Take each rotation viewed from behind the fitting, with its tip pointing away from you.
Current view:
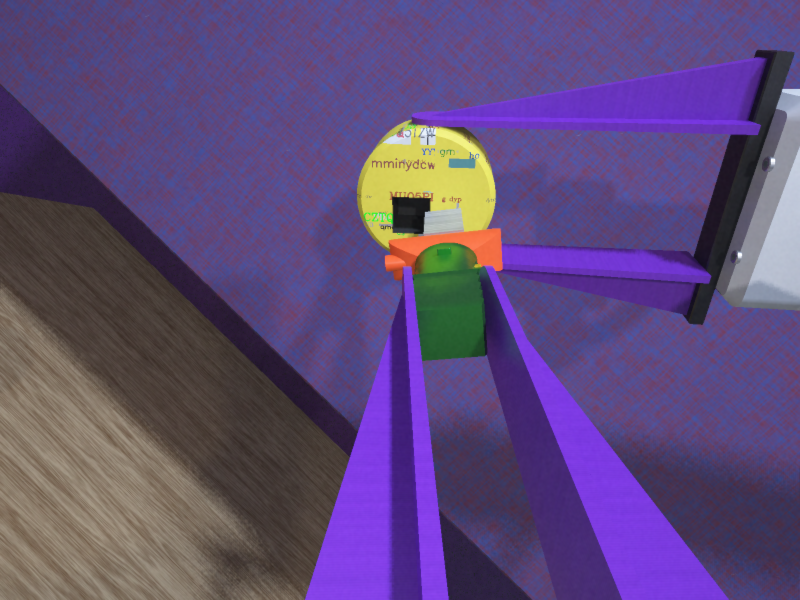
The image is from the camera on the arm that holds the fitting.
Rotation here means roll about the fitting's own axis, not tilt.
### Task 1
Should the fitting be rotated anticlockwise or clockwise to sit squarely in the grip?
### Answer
Clockwise
